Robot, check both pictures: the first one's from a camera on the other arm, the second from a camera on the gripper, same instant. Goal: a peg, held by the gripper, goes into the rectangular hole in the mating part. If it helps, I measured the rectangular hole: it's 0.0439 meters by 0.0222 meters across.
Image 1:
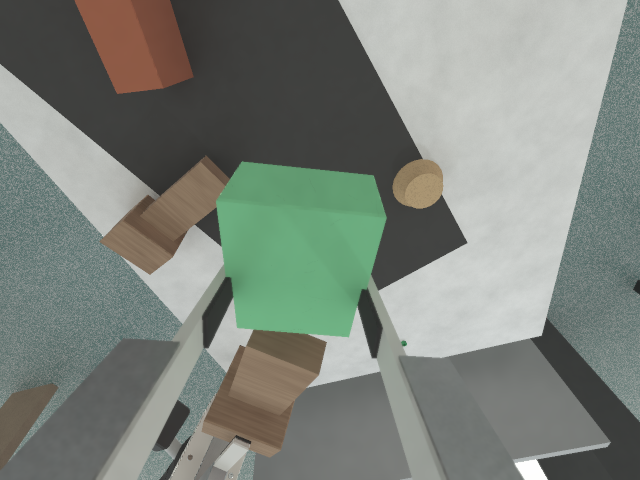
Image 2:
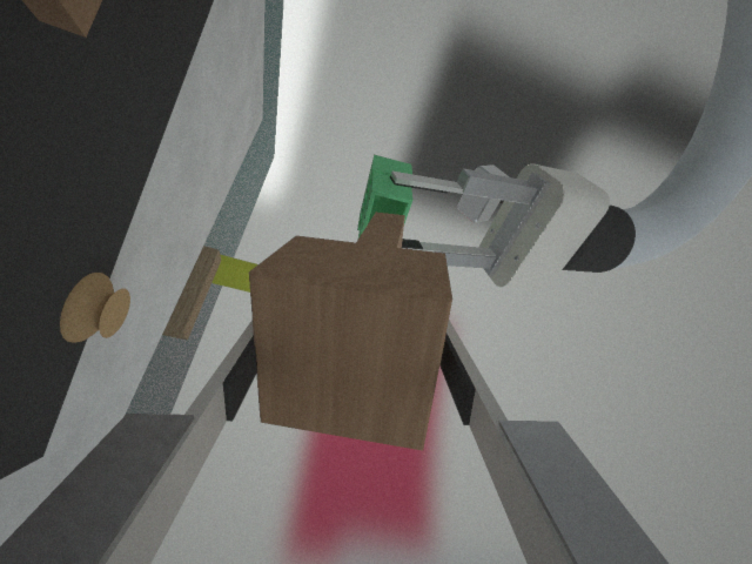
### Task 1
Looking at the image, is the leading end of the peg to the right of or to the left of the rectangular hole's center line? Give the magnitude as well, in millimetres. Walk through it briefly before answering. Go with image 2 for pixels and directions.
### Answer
Tip at [387, 244], rectangular hole at [383, 227]
Gap along the axis ≈ 25.7 mm
Pushed straight in, it lands at [387, 224]
Its miss has a component of 4.7 px to the right
Scale that way ≈ 1.4 px/mm
Offset = 4.7 / 1.4 = 3.4 mm
Answer: Right, 3.4 mm

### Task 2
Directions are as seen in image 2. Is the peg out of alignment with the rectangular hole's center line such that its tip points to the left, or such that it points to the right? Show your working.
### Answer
Tip at [387, 244]
50 mm back along its center line: [377, 272]
If it were straight, that would be at [386, 294]
The difference has a component of 9.6 px to the left
At about 1.88 px/mm, that's 9.6 / 1.88 = 5.1 mm
Its back end leans asin(5.1 / 50) = 6° that way, so its tip points to the right
Answer: Right

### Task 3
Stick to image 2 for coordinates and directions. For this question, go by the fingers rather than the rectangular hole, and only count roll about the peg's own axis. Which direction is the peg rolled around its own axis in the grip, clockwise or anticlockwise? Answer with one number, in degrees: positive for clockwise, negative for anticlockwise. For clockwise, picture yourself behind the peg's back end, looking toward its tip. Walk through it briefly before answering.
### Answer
Across its tip, its midline runs from [373, 242] to [401, 246]
Square in the fingers, that would run from [373, 243] to [401, 245]
So it's rolled about 1° clockwise
Answer: 1

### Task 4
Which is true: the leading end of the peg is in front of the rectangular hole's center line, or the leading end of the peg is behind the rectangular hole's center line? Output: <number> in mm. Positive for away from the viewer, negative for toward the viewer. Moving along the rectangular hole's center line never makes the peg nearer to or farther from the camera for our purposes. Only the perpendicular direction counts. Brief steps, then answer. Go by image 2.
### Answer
Image 2: tip at [387, 244], rectangular hole at [383, 227]
Image 1: tip at [288, 343], rectangular hole at [296, 308]
Let g be the gap along the axis, d the offset away from image 2's camera, and s the offset to the right in image 2
s ≈ 3.3 mm
In image 2 it looks 11.1 mm out along the axis: 0.49 g + 0.87 d - 0.01 s = 11.1
In image 1 it looks -2.6 mm across the axis (right is positive): 0.96 d - 0.27 s = -2.6
Solving: g = 25.9 mm, d = -1.8 mm
Answer: -1.8

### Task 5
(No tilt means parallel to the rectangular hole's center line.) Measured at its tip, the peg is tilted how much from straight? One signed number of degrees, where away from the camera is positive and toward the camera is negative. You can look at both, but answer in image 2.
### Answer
+15°

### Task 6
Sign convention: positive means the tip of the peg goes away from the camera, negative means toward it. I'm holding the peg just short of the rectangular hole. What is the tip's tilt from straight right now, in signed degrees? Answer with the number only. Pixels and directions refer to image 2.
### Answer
15

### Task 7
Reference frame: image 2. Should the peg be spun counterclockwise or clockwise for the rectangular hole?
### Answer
Clockwise

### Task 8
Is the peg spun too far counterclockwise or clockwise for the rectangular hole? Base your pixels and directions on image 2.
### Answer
Counterclockwise
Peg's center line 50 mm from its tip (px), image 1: [269, 374]
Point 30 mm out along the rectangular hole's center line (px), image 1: [293, 344]
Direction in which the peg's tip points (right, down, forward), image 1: [0.32, -0.65, -0.69]
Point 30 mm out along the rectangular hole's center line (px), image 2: [382, 250]
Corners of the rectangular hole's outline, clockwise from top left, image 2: [375, 195], [406, 203], [389, 254], [361, 248]
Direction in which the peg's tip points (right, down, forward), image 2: [0.13, -0.39, 0.91]
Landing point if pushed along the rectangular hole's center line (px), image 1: [290, 312]
